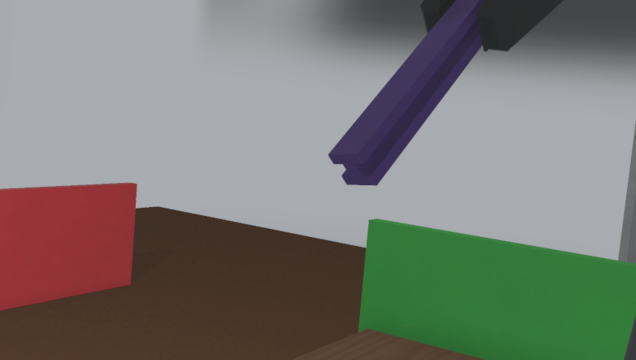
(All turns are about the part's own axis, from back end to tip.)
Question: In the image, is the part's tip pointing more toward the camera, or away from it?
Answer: Toward
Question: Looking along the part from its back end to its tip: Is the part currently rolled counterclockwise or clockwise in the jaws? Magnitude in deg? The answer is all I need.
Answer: Clockwise, 14°
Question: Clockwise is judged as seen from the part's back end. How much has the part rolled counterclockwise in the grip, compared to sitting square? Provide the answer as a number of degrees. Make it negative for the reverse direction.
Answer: -14
